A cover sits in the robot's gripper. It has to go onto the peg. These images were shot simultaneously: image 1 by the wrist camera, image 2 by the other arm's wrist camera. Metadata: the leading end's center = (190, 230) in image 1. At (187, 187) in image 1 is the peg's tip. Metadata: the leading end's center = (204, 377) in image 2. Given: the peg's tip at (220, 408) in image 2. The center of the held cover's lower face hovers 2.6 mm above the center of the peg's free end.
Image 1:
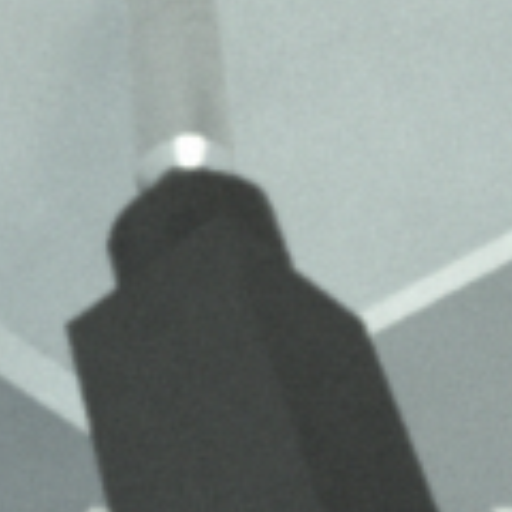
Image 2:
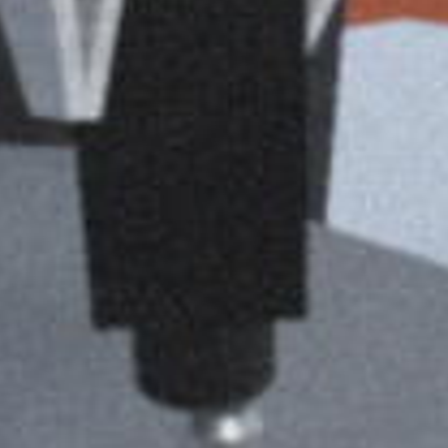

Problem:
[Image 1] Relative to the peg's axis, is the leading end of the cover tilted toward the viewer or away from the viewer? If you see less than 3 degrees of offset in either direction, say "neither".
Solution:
neither
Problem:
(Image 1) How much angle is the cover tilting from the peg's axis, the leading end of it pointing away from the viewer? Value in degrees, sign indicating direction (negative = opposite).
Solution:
0
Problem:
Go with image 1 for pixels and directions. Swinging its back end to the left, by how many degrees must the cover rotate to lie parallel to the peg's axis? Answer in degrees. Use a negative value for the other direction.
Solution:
9
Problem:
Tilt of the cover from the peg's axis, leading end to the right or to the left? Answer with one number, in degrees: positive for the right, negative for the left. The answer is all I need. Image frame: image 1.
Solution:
-9
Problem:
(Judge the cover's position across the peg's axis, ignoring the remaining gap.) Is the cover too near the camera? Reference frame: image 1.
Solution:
No
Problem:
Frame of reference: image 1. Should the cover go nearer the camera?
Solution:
Yes
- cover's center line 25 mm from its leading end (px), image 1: (274, 495)
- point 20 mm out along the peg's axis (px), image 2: (232, 202)
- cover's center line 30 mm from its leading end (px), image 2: (189, 69)
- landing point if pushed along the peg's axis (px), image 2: (202, 402)
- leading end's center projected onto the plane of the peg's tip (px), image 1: (188, 205)
